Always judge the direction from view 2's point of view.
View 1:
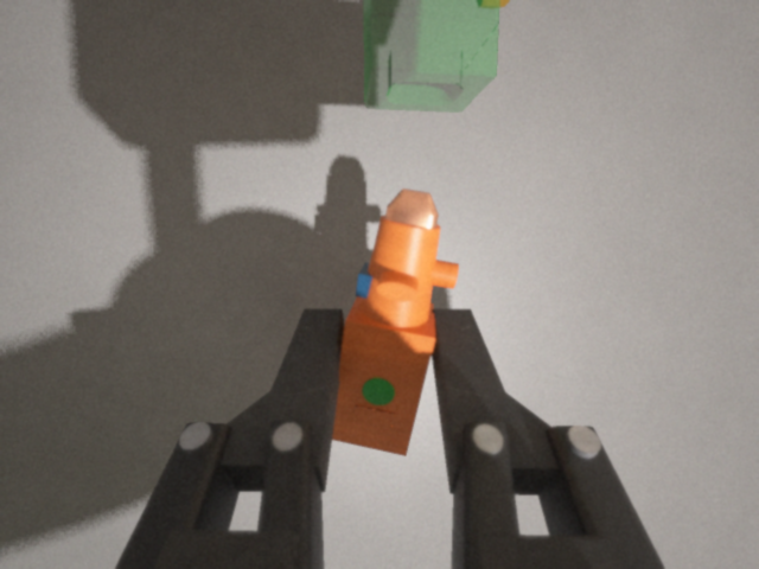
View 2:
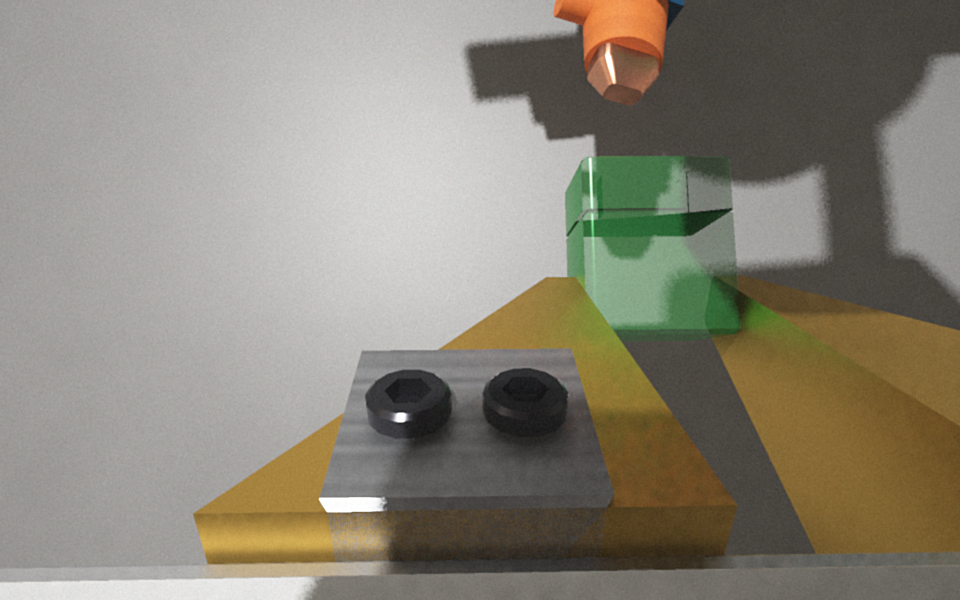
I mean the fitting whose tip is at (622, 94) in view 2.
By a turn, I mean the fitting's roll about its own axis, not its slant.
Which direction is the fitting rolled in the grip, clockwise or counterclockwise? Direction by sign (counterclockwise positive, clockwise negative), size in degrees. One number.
-6

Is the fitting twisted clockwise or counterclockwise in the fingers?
Clockwise
